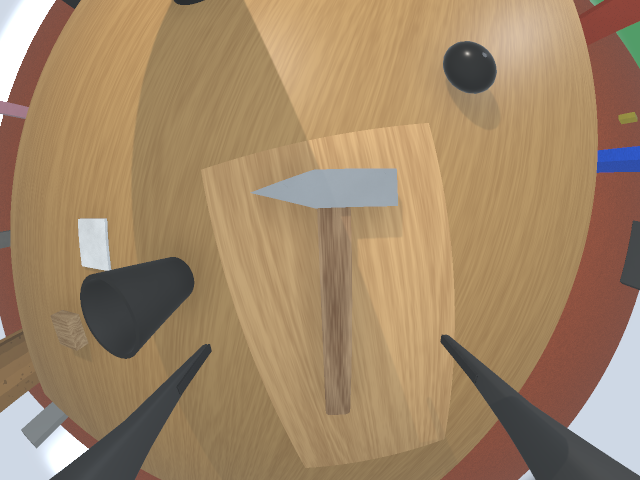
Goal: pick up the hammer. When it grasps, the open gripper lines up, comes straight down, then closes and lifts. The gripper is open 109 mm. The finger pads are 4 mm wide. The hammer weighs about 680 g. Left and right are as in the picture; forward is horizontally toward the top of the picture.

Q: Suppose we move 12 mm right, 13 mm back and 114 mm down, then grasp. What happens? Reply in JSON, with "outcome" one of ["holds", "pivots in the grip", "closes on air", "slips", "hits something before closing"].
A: {"outcome": "pivots in the grip"}

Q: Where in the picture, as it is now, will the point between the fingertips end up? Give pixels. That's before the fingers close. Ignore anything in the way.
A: (336, 291)

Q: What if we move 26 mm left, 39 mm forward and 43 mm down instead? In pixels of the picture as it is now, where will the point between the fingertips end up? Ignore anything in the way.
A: (278, 247)

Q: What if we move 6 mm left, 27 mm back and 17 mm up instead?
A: (312, 418)

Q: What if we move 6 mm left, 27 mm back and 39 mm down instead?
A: (314, 351)

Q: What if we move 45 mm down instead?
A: (324, 309)
